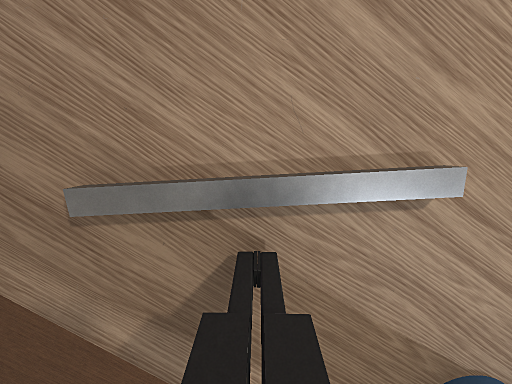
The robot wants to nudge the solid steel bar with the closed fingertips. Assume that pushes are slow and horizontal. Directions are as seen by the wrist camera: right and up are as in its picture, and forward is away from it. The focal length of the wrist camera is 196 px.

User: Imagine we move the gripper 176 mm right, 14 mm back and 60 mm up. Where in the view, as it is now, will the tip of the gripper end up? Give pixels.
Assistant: (510, 180)

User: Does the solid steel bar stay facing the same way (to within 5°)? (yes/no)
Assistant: yes

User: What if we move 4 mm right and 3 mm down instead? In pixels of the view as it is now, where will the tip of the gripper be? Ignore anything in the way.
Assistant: (262, 262)

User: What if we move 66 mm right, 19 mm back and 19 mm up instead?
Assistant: (355, 240)

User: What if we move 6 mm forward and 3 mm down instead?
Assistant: (257, 259)
